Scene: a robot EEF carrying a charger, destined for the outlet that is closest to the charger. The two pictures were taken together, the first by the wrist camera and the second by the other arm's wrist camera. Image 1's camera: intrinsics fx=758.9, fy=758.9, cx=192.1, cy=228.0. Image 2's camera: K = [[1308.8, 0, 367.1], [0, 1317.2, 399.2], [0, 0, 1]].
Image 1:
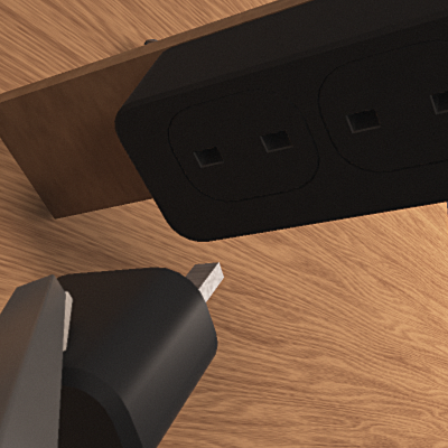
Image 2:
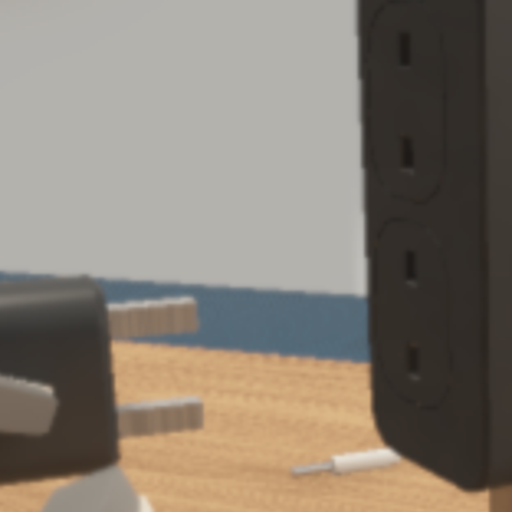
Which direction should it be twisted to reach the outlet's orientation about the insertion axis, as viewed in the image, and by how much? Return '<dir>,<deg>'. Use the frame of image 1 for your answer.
counterclockwise,4
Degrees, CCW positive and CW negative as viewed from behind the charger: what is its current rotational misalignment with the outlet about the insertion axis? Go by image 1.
-4°
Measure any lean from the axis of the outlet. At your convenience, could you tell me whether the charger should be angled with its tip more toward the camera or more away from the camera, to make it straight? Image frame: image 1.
Toward
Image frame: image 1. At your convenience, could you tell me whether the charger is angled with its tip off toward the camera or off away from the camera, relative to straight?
Away
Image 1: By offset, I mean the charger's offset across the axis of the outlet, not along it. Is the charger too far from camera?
Yes
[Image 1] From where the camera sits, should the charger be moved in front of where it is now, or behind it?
in front
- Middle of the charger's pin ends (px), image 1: (169, 272)
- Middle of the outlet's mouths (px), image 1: (241, 149)
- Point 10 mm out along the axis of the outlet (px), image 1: (231, 169)
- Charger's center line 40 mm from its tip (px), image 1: (85, 374)
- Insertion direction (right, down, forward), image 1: [0.32, -0.63, 0.71]
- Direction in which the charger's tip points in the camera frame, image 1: [0.40, -0.45, 0.80]
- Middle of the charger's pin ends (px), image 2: (199, 363)
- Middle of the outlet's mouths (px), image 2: (410, 314)
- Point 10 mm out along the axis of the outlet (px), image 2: (372, 320)
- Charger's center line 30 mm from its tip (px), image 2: (55, 378)
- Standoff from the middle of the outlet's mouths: 52.1 mm
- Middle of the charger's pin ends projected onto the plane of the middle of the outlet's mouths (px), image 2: (411, 329)
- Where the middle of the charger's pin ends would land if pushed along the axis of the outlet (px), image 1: (230, 152)
